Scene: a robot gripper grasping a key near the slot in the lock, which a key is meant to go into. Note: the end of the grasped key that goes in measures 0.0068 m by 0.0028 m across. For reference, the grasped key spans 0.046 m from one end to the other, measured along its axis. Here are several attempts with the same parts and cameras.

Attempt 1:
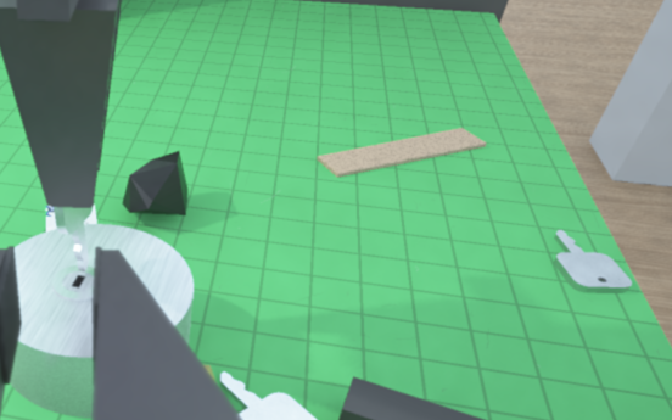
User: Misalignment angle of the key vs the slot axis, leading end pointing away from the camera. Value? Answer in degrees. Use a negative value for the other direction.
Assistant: -11

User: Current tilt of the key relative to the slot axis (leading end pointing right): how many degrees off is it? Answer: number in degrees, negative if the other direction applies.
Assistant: 3

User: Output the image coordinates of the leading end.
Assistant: [82, 269]

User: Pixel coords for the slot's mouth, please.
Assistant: [78, 281]

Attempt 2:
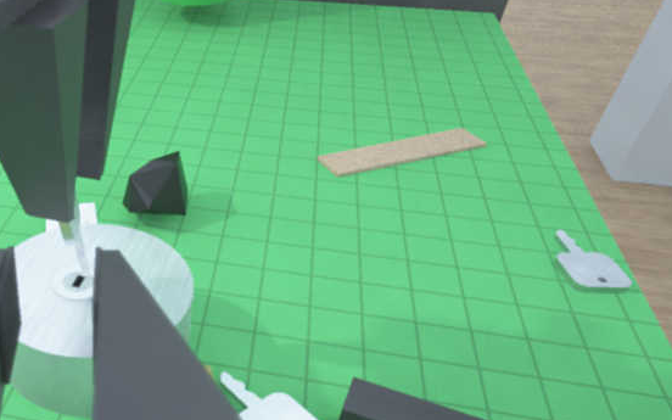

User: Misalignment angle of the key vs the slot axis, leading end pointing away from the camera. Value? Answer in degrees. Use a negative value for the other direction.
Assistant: -4

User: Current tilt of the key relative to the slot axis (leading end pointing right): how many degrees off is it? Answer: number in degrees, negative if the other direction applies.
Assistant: 11

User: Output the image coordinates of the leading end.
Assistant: [87, 274]

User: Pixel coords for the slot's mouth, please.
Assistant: [78, 281]

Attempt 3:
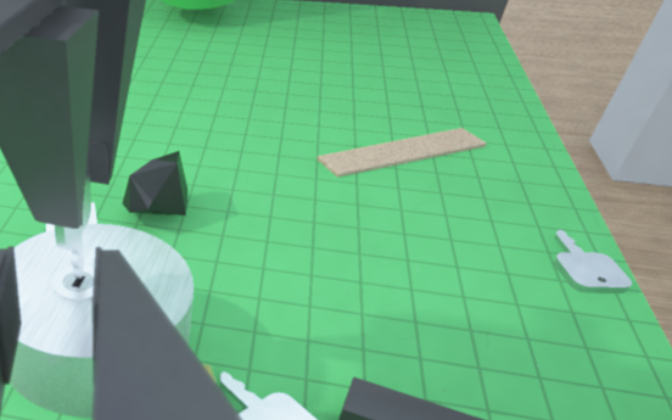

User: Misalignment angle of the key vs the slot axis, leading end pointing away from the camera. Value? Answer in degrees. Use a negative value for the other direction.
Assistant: 0

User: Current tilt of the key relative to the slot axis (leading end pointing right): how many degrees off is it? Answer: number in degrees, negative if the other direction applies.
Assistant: 0

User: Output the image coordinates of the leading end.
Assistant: [78, 276]

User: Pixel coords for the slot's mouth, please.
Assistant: [78, 281]
